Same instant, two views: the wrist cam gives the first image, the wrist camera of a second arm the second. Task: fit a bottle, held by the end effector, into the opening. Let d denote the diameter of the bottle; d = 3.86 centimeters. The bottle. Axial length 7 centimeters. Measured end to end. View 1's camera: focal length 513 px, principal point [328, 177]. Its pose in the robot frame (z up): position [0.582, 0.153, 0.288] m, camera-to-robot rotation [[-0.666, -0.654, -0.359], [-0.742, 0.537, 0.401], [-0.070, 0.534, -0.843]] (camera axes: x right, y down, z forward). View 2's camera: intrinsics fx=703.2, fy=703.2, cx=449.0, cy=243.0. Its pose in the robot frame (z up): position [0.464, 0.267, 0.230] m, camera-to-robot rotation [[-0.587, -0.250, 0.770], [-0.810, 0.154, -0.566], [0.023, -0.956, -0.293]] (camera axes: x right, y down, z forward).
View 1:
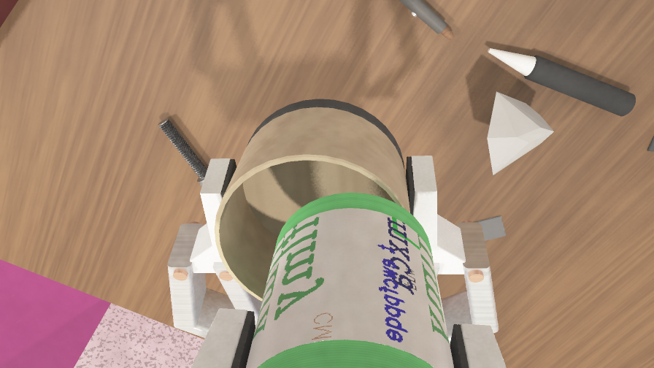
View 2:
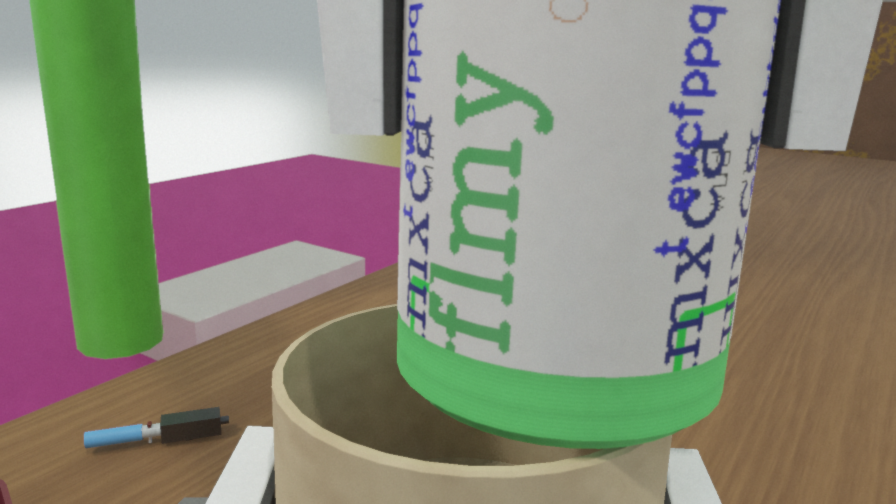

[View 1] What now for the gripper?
Shift the bottle 10 mm left. Then slide it straight in.
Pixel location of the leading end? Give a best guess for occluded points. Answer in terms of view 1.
[352, 254]
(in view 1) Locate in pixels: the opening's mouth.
[312, 244]
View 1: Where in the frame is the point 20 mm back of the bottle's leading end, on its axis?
[351, 311]
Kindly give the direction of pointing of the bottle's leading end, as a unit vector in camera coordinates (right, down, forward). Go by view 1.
[0.06, -0.49, 0.87]
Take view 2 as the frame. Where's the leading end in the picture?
[553, 374]
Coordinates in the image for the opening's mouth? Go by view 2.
[472, 363]
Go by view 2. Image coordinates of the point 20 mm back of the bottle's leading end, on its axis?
[566, 215]
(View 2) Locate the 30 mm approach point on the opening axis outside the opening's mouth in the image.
[482, 126]
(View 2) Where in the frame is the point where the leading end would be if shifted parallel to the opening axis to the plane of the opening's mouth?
[553, 376]
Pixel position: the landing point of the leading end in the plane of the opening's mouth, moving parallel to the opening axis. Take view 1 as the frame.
[352, 253]
